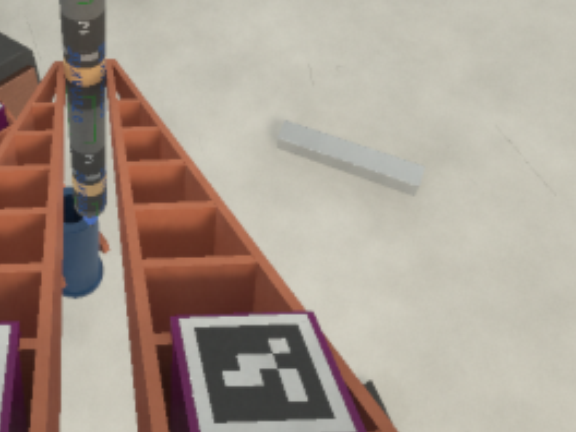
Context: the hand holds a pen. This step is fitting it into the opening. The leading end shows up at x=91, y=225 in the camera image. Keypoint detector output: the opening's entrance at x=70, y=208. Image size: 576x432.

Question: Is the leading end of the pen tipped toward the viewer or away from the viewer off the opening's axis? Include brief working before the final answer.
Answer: If it were straight, the pen would be seen about 32° from end-on
It's seen about 29° from end-on
Its rear end leans 32 - 29 = 3° toward the viewer, so its leading end points away from the viewer
So: Away
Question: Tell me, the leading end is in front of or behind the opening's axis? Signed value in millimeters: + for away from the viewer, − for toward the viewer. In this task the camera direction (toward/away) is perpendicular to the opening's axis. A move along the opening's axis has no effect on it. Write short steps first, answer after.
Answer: Leading end at x=91, y=225, opening at x=70, y=208
Gap along the axis ≈ 4.0 mm
Pushed straight in, it lands at x=91, y=232
Its miss has a component of 24.9 px toward the viewer
Scale that way ≈ 2.44 px/mm
Offset = 24.9 / 2.44 = 10.2 mm
So: -10.2
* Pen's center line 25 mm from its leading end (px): x=89, y=186
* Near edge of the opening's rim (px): x=71, y=223
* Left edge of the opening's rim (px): x=53, y=209
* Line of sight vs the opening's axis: 34°
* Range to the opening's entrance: 24.4 cm
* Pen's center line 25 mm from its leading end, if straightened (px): x=89, y=182
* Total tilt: 4°
